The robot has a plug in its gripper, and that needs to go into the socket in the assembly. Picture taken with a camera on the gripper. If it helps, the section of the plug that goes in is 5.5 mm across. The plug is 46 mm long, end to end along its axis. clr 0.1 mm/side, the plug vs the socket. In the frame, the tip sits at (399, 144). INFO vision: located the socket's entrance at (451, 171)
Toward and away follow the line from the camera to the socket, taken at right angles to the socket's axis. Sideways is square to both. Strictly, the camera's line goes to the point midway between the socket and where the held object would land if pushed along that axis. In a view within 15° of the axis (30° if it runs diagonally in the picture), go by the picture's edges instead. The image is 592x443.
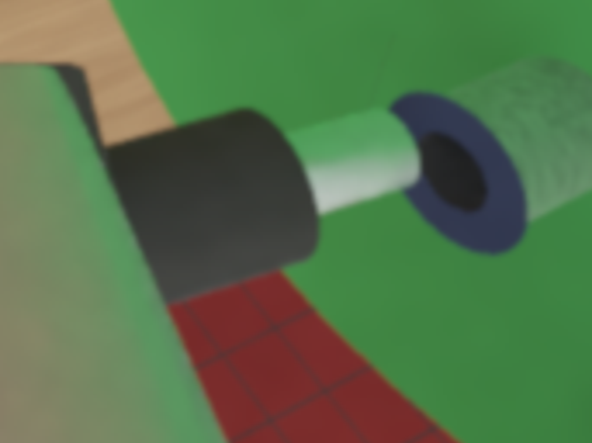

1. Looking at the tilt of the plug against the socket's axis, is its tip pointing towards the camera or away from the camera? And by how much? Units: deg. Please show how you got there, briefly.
Tip at (399, 144)
20 mm back along its center line: (155, 217)
If it were straight, that would be at (178, 243)
The difference has a component of 10.6 px away from the camera
At about 7.23 px/mm, that's 10.6 / 7.23 = 1.5 mm
Its rear end leans asin(1.5 / 20) = 4° that way, so its tip points towards the camera
=> 4° towards
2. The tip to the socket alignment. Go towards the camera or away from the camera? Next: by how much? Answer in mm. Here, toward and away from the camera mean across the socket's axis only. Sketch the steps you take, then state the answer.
Tip at (399, 144), socket at (451, 171)
Gap along the axis ≈ 2.3 mm
Pushed straight in, it lands at (422, 134)
Its miss has a component of 4.0 px away from the camera
Scale that way ≈ 9.39 px/mm
Offset = 4.0 / 9.39 = 0.4 mm
=> 0.4 mm towards
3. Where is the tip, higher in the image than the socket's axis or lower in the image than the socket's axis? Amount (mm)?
2.9 mm higher
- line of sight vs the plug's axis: 55°
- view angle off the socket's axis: 49°
